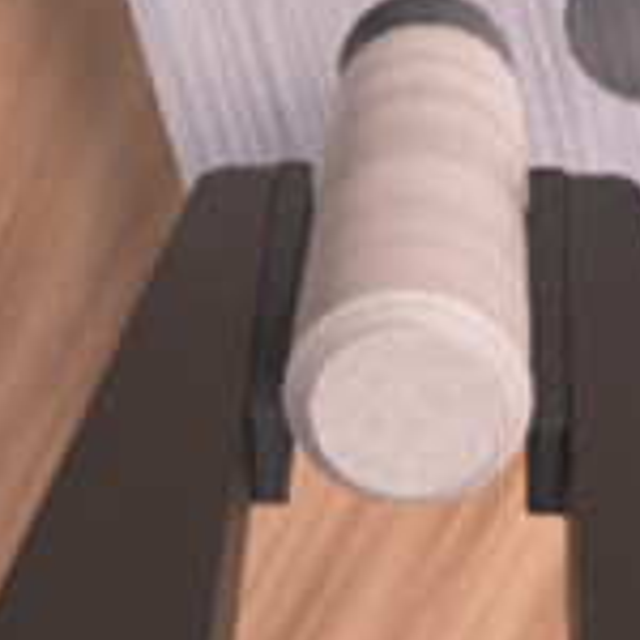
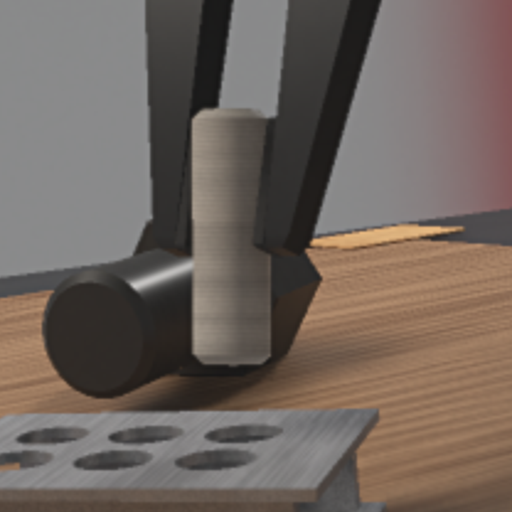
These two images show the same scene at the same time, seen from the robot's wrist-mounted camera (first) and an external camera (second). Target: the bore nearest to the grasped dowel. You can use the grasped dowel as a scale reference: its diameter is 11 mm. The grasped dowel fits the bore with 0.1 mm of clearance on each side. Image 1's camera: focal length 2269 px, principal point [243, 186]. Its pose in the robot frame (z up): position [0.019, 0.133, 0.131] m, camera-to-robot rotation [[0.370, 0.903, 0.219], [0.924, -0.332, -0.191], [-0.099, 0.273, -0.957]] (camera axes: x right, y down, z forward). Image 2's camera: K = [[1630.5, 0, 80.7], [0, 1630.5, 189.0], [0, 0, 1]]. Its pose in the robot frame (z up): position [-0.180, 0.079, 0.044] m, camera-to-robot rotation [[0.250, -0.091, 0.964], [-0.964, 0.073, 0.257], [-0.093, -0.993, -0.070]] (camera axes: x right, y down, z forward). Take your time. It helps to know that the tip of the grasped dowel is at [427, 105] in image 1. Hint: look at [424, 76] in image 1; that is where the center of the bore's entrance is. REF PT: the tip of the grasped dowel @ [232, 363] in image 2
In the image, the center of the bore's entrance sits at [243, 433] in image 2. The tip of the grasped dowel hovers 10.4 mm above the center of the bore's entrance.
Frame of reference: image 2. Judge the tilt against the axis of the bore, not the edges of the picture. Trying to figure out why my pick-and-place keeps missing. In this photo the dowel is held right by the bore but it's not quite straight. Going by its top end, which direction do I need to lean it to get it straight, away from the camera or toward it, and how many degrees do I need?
Toward the camera, 7.2°
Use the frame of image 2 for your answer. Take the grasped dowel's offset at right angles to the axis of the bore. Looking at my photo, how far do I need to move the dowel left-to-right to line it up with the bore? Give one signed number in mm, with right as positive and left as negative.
+0.7 mm
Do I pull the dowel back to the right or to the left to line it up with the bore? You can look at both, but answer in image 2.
right
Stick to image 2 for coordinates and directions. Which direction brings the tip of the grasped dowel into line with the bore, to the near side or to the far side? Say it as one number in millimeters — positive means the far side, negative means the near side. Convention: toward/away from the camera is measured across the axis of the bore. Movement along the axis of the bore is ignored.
0.4
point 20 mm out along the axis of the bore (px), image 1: [416, 159]
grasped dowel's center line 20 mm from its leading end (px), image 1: [416, 255]
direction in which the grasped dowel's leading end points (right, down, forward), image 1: [0.10, -0.41, 0.91]
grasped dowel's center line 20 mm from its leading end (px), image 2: [231, 222]
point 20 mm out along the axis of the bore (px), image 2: [231, 295]
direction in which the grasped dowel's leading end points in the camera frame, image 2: [0.00, 1.00, -0.05]
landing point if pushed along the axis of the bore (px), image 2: [238, 434]
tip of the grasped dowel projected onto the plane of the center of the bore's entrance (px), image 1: [431, 66]
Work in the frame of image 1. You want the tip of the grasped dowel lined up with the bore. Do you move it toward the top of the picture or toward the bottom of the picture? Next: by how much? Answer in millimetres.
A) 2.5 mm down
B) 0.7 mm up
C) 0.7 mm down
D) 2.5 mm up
C
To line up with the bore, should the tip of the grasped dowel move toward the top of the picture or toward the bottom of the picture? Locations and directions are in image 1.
down
